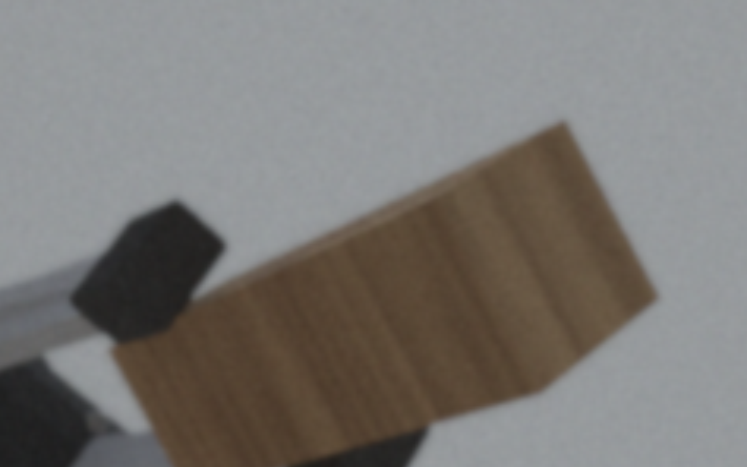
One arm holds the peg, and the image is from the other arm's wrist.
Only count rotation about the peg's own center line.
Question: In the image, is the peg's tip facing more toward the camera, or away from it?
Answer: Toward
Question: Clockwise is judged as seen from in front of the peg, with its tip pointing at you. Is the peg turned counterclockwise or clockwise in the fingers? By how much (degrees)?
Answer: Clockwise, 23 deg
